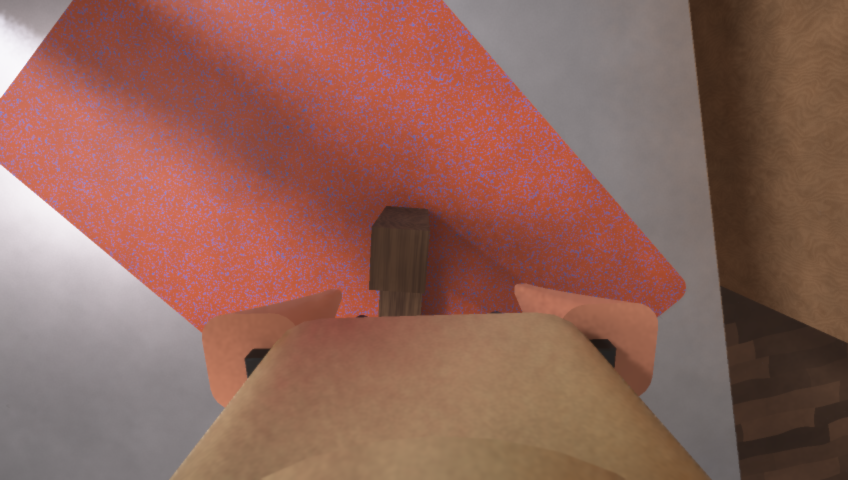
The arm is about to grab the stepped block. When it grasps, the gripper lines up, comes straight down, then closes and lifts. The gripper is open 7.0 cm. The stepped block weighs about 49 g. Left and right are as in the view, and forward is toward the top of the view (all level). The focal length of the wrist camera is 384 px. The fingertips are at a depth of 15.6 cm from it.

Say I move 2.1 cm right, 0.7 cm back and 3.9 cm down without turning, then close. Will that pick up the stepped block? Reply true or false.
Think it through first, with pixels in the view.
Open fingertips: (400, 278) and (537, 274)
Their height above the table: 5.5 cm
Way in: a finger hits the stepped block at (398, 291).
Answer: false

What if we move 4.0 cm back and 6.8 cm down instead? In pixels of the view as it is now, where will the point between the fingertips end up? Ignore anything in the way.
(426, 314)

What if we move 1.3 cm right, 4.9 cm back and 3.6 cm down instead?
(451, 356)
